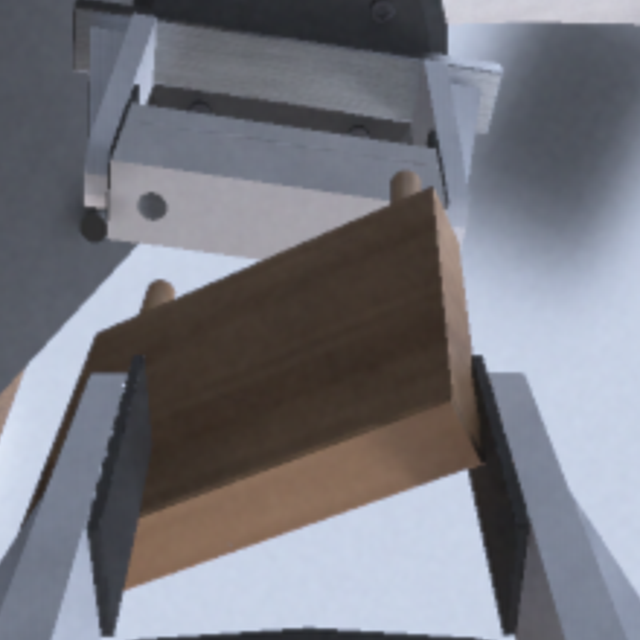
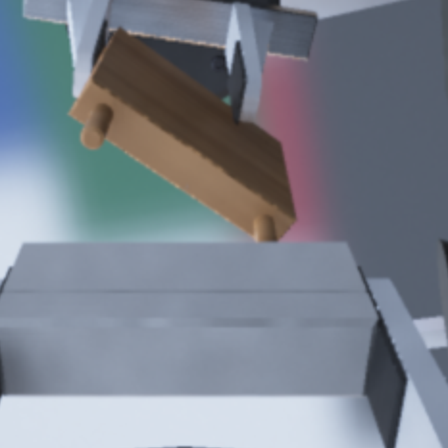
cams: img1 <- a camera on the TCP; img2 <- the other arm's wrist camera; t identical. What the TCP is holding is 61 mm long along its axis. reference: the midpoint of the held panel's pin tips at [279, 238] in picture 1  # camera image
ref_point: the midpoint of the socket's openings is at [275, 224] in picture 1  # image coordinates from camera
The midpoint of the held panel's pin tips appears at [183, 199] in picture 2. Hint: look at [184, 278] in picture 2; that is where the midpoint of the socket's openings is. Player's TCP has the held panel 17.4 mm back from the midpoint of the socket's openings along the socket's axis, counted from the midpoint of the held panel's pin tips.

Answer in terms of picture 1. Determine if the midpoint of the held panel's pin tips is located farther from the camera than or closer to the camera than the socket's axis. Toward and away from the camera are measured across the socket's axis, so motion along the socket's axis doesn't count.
closer
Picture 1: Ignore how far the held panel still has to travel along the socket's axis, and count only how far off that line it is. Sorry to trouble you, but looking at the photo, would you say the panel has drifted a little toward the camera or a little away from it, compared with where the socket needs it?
toward
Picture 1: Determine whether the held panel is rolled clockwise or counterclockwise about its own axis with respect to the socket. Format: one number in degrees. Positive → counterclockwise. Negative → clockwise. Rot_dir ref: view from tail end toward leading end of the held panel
35
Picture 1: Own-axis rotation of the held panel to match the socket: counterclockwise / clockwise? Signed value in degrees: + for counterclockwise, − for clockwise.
-35
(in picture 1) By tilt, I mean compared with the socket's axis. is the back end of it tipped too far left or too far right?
left
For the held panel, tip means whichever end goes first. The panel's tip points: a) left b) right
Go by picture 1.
b
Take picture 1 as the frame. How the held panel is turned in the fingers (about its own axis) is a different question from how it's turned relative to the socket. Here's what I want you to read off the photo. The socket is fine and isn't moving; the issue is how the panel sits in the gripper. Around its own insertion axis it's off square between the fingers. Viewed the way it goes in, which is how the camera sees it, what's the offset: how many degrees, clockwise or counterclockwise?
27 degrees counterclockwise
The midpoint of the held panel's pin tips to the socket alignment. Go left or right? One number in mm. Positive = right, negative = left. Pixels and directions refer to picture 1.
-0.6
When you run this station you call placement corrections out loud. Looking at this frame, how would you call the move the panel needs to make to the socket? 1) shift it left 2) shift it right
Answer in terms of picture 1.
1
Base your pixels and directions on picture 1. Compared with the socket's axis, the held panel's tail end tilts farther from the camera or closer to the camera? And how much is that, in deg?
closer, 1 degree
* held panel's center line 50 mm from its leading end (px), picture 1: [246, 449]
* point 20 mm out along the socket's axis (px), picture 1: [270, 288]
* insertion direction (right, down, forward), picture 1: [0.00, -0.62, 0.79]
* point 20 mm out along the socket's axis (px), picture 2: [184, 227]
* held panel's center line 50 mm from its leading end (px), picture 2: [192, 113]
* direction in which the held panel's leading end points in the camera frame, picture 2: [-0.04, 0.53, -0.85]
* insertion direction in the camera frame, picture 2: [0.00, 0.51, -0.86]
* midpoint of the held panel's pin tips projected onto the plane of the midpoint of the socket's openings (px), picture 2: [183, 242]
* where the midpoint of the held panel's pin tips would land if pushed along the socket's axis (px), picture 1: [282, 185]
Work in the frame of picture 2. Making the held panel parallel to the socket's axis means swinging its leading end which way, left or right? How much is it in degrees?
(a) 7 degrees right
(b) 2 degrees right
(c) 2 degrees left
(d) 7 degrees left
b
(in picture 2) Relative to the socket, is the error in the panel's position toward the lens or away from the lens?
Toward the lens
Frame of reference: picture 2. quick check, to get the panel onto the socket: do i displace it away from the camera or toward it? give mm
away from the camera, 6.6 mm
